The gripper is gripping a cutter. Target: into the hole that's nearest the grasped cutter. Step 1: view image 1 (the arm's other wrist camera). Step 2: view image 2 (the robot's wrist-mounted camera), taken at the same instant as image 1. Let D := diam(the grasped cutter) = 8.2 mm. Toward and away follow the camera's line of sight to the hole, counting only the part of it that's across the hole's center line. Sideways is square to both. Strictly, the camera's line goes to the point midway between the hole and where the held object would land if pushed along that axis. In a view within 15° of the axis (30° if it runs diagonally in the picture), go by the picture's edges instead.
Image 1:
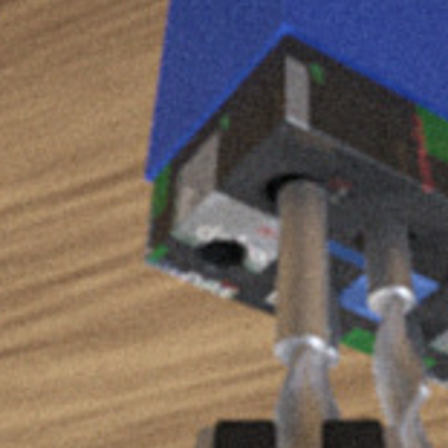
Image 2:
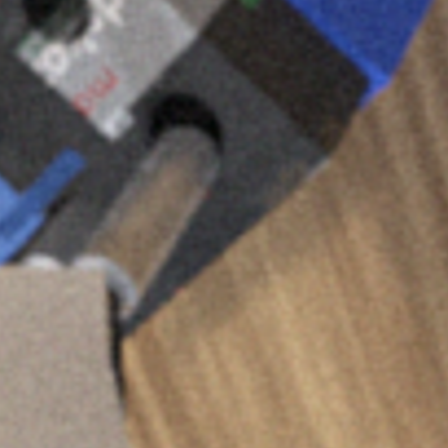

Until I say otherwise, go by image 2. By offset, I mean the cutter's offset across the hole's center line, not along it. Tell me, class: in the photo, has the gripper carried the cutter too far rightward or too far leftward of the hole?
It has carried it too far rightward.
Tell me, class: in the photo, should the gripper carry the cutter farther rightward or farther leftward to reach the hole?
It should carry it farther leftward.
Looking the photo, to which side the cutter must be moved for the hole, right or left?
Left
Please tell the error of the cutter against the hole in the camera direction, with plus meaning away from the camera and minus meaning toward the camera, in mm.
+1 mm
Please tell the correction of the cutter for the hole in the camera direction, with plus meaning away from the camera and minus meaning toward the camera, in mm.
-1 mm
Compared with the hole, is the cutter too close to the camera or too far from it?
Too far
